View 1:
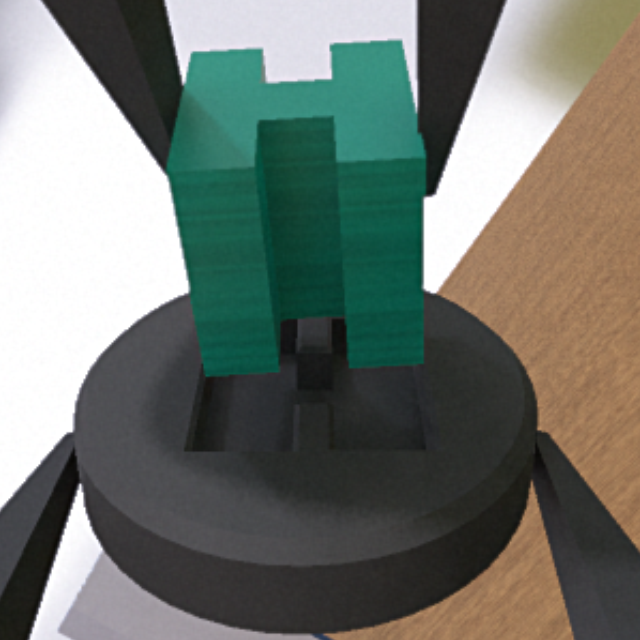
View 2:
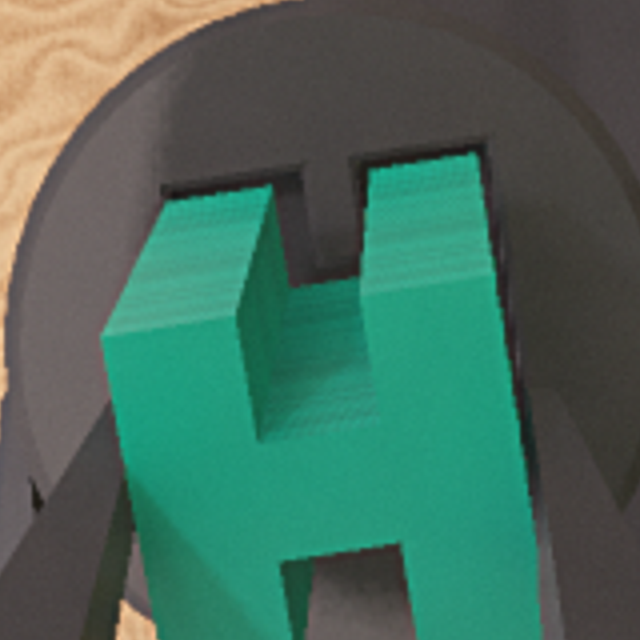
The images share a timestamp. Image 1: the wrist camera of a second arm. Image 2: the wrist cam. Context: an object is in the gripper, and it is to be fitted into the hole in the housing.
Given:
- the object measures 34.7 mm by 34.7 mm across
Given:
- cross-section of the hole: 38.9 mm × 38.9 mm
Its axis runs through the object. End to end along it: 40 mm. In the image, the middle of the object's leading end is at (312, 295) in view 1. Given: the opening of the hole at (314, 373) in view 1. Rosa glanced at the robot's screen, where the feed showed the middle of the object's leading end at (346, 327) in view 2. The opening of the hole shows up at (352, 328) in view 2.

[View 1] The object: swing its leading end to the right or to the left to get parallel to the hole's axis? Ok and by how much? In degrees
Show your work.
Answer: Leading end at (312, 295)
30 mm back along its center line: (300, 152)
If it were straight, that would be at (311, 134)
The difference has a component of 11.0 px to the left
At about 6.35 px/mm, that's 11.0 / 6.35 = 1.7 mm
Its back end leans asin(1.7 / 30) = 3° that way, so its leading end points to the right
=> left, 3°

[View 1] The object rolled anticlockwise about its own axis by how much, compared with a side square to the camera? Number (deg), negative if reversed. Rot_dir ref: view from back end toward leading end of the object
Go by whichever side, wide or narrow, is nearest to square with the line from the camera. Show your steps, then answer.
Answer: Across its leading end, its midline runs from (213, 301) to (412, 290)
Square to the camera, that would run from (213, 304) to (411, 286)
So it's rolled about 3° clockwise
=> -3

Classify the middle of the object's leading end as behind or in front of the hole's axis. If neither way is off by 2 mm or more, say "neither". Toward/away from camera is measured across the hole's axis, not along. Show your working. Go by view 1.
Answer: Leading end at (312, 295), hole at (314, 373)
Gap along the axis ≈ 14.6 mm
Pushed straight in, it lands at (313, 365)
Its miss has a component of 8.2 px away from the viewer
Scale that way ≈ 3.31 px/mm
Offset = 8.2 / 3.31 = 2.5 mm
=> behind

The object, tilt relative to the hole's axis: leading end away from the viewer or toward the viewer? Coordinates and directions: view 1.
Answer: away

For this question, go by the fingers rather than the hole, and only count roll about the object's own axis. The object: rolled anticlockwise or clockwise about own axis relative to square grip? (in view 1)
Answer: anticlockwise

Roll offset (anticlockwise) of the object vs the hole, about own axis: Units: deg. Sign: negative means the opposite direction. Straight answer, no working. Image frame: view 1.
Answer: 1
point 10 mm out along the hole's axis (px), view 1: (313, 326)
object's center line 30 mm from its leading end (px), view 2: (334, 446)
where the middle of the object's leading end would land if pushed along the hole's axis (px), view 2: (348, 308)

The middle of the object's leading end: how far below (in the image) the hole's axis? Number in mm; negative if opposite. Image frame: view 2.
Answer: -2.4

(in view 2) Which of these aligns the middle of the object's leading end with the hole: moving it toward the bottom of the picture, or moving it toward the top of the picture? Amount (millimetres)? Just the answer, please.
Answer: down, 2.4 mm

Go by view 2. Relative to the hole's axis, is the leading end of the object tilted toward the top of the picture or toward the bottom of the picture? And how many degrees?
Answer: up, 12°

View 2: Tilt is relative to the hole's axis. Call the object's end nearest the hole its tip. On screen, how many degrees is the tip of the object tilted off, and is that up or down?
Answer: 12°, up
